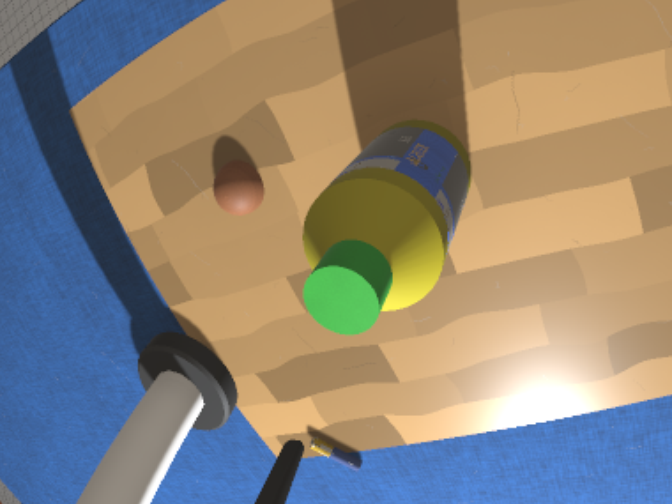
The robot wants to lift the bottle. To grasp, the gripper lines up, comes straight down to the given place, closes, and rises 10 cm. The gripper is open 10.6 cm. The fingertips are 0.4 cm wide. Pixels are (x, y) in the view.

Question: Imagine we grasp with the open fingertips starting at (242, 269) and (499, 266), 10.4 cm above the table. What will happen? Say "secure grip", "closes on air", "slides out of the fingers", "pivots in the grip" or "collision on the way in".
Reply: secure grip
